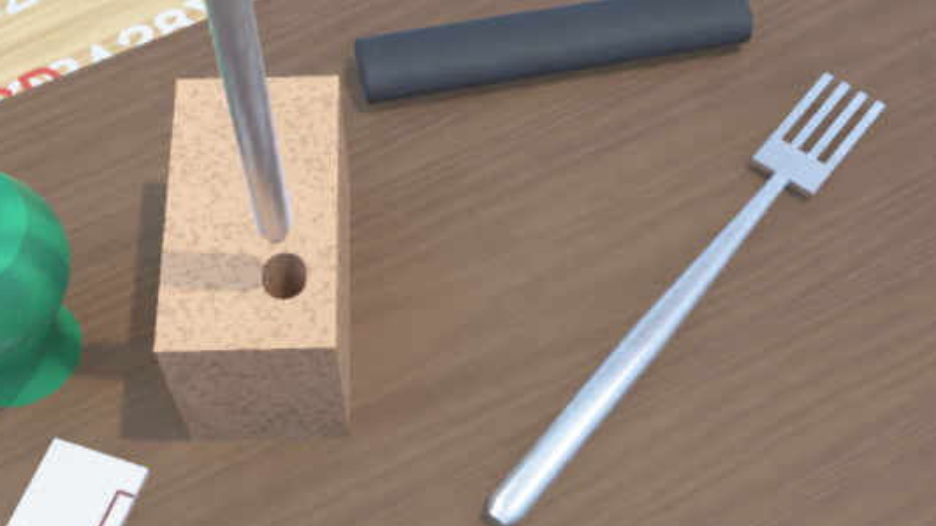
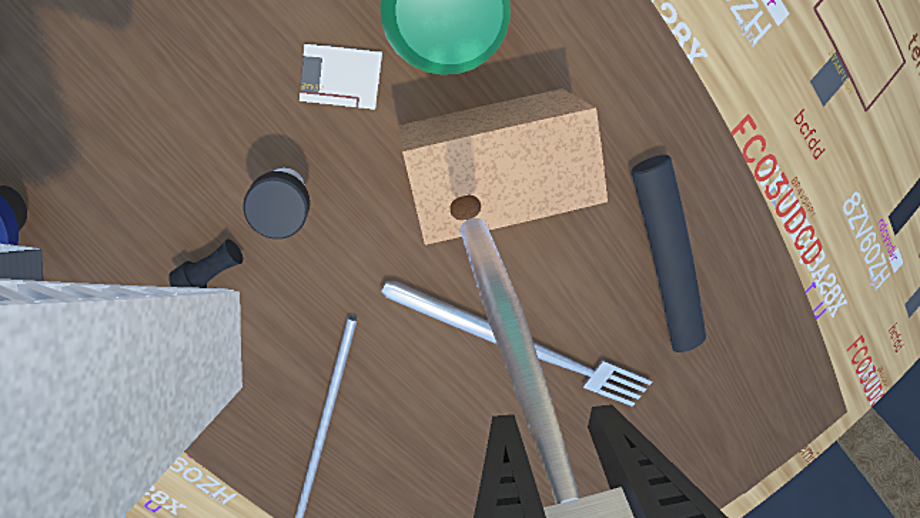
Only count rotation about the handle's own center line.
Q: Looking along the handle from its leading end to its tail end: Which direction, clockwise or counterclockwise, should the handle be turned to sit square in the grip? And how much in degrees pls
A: Counterclockwise, 12°

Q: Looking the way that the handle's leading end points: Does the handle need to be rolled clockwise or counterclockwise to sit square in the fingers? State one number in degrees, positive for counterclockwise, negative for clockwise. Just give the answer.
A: -12

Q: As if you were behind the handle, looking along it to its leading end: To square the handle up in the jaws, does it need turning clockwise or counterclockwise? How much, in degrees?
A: Clockwise, 12°

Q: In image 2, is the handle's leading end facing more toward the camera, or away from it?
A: Away

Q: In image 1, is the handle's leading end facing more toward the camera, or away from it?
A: Away
